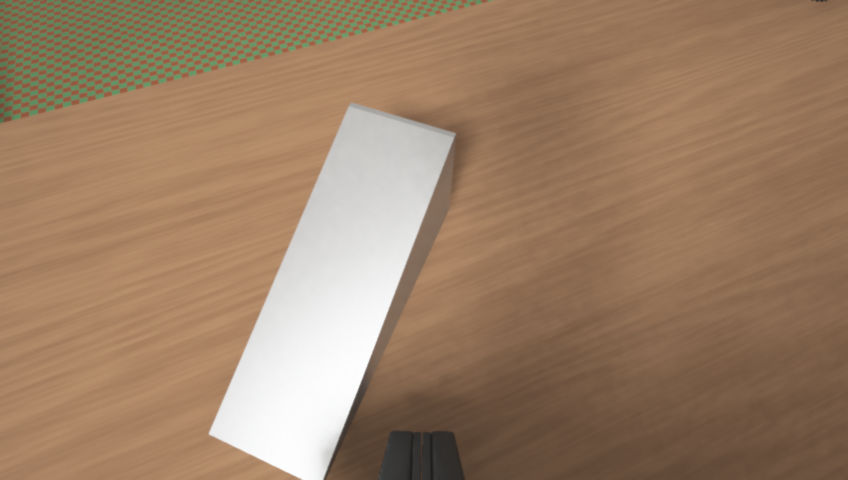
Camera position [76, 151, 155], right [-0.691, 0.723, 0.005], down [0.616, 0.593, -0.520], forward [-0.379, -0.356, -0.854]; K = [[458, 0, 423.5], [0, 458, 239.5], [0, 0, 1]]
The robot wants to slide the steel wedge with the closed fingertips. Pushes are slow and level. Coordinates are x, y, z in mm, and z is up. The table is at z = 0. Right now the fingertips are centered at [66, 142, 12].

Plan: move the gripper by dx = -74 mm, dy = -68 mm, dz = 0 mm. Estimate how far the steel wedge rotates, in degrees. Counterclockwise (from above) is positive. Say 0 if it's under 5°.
16
